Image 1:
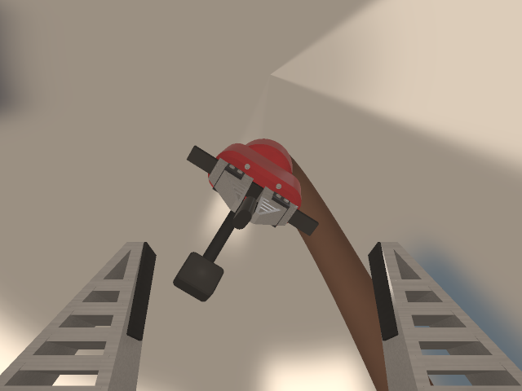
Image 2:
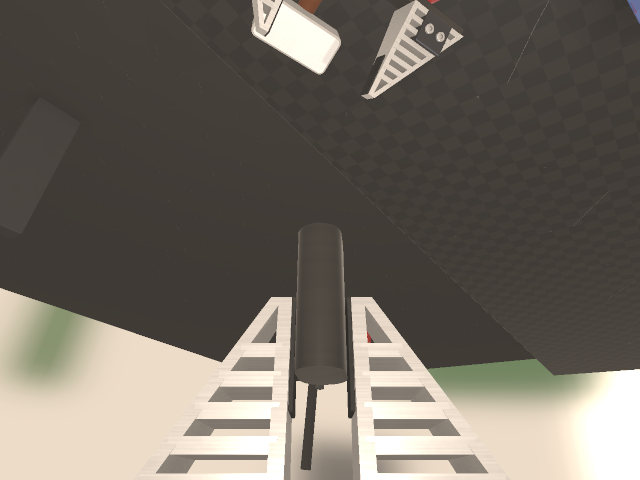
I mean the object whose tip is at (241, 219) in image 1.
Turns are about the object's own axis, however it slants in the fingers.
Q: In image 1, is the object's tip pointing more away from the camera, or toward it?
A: Toward
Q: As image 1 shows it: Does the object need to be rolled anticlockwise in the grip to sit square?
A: Yes
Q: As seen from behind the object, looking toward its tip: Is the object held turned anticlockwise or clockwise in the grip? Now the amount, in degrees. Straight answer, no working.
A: 6 degrees anticlockwise
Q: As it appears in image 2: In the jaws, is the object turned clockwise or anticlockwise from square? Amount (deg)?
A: 6 degrees anticlockwise
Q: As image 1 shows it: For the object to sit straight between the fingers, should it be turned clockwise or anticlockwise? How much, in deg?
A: 6 degrees anticlockwise
